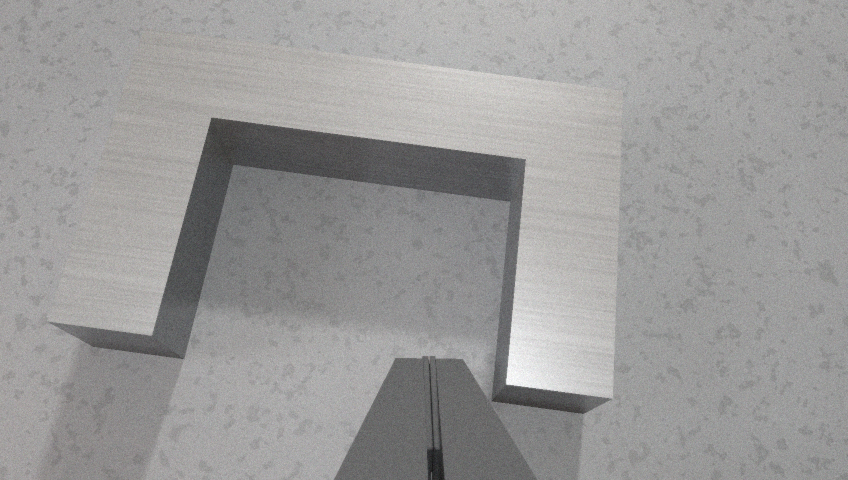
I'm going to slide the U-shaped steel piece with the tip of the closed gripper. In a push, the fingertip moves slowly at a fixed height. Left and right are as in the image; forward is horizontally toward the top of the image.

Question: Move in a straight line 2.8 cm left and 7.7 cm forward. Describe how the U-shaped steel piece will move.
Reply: It slides along with almost no turn.

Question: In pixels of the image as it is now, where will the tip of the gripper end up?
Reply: (318, 70)

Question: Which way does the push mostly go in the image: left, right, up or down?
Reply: up

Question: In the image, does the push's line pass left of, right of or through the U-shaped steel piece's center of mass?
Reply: Through it
